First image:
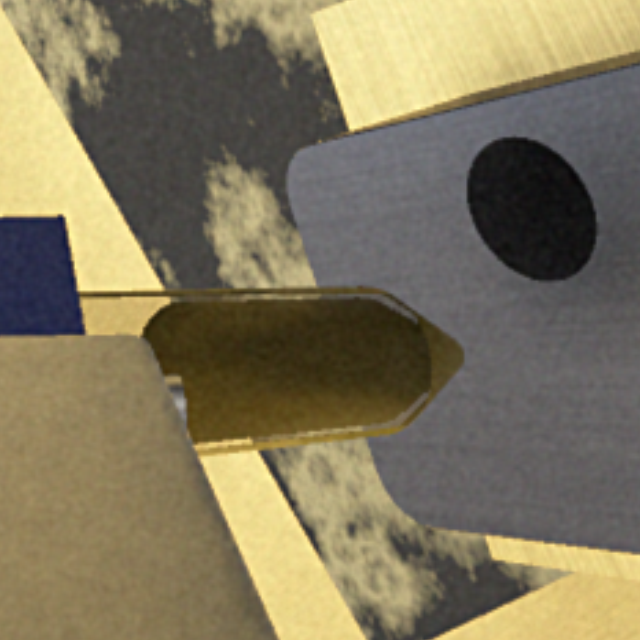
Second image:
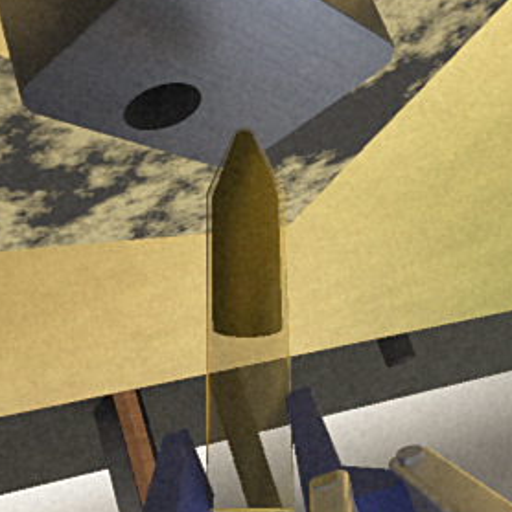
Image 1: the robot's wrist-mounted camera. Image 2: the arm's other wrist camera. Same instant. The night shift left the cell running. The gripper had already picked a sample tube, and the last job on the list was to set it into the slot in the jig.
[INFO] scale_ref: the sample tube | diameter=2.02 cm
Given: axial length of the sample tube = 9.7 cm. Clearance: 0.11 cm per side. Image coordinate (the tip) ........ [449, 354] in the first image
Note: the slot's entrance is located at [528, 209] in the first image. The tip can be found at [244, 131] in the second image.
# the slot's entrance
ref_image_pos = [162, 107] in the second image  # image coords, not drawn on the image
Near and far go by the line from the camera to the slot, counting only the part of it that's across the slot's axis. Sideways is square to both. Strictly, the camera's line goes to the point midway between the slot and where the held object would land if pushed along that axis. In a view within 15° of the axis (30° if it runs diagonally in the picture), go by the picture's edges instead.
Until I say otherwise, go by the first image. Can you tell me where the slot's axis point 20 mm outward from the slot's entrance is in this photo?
[437, 244]

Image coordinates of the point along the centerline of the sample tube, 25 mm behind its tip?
[337, 362]

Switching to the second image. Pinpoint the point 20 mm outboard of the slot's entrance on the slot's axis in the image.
[183, 168]

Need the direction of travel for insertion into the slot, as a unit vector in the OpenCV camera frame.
[-0.29, -0.89, 0.36]

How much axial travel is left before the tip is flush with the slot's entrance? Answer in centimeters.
1.7 cm

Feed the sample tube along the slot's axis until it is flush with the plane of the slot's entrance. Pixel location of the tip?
[225, 81]

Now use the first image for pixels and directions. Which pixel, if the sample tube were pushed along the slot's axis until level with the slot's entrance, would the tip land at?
[523, 321]

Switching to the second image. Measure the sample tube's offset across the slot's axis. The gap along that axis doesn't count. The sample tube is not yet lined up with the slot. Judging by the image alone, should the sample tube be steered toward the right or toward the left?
Toward the left

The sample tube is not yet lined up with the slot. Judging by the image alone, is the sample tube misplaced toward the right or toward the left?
Toward the right

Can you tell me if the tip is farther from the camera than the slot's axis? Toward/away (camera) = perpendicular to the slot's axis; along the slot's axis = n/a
No

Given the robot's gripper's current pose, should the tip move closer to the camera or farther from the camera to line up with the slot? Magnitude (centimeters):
0.2 cm farther

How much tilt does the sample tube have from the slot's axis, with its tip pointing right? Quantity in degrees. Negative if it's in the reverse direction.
17

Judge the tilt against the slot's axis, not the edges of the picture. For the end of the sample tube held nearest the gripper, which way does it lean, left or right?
left

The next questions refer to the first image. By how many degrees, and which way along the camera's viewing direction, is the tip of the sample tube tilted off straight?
12° away from the camera

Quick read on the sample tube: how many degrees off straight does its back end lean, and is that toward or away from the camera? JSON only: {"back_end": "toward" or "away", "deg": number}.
{"back_end": "toward", "deg": 12}
